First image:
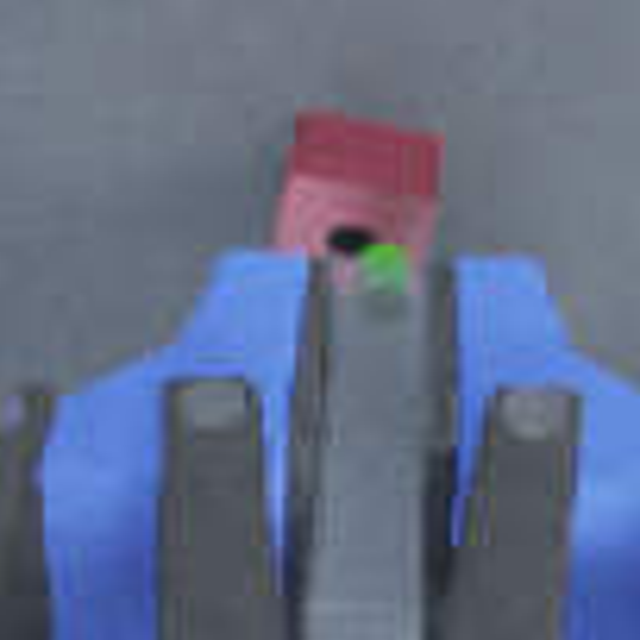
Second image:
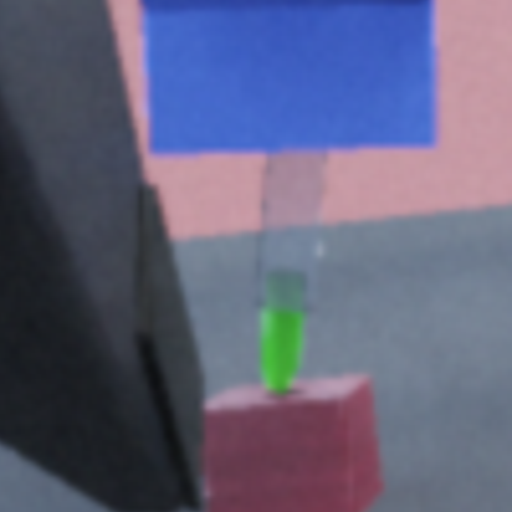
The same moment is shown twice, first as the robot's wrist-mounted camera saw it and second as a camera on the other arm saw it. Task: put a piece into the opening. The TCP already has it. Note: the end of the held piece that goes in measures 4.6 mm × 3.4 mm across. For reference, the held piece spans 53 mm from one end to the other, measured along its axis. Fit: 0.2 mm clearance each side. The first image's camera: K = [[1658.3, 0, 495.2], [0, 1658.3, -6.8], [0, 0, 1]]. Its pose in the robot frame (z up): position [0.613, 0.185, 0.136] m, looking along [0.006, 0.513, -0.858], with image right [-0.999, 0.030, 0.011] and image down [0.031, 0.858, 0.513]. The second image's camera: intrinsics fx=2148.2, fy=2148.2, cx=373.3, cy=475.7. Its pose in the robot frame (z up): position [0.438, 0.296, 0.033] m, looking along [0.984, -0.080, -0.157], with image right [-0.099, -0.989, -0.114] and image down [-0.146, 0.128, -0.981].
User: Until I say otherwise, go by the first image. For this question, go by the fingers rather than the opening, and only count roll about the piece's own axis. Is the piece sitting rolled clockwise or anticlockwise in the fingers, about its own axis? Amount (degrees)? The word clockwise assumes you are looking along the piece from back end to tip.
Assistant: Hard to tell from this view: probably between 10.0° clockwise and 21.0° anticlockwise. I'd look again from closer, or from another side.

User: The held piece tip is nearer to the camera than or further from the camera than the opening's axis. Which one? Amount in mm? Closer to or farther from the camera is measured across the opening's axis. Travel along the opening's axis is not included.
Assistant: 0 mm

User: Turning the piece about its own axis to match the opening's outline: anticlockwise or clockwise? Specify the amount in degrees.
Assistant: Can't tell exactly from this view: somewhere between 20.0° clockwise and 11.0° anticlockwise. A closer look or another angle would help.

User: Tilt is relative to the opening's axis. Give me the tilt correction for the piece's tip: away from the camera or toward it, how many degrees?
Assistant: Toward the camera, 11.6°
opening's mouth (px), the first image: x=352, y=242
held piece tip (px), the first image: x=384, y=251
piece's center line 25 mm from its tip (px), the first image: x=376, y=397
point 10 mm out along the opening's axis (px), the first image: x=345, y=312
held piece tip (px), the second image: x=278, y=388
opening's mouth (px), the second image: x=285, y=392
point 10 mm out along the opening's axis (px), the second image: x=271, y=281
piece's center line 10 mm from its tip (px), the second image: x=287, y=275
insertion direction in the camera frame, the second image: [0.11, 0.98, 0.16]
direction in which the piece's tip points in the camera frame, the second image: [-0.09, 0.98, 0.17]
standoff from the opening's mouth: 1 mm
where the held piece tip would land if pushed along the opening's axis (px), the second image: x=279, y=397
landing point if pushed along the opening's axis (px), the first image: x=384, y=246

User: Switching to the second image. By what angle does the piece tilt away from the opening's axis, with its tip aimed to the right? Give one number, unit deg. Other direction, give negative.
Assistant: -11.6
